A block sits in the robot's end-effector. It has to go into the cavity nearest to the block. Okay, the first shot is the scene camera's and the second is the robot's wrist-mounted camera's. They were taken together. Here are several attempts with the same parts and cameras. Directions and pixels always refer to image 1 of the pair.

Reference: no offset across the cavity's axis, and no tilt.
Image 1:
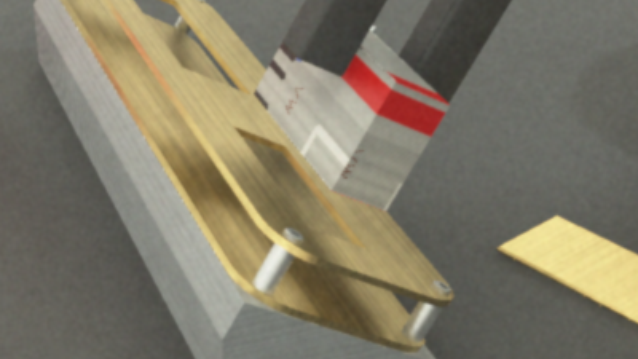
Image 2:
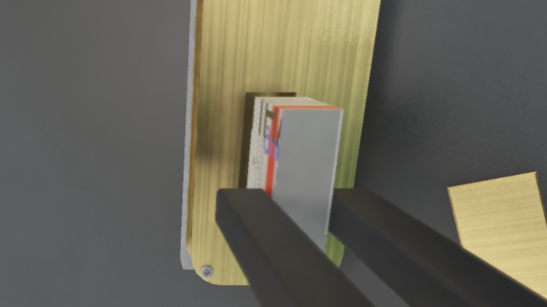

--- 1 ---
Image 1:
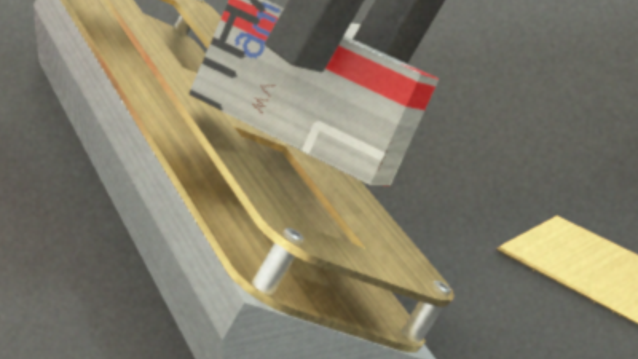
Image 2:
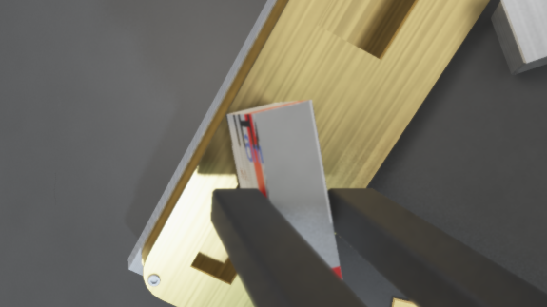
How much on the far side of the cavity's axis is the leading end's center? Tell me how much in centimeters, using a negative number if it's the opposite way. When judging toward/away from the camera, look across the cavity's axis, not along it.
+0.74
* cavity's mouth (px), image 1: (296, 184)
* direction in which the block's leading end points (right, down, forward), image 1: [-0.39, 0.90, 0.17]
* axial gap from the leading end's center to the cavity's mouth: 0.61 cm
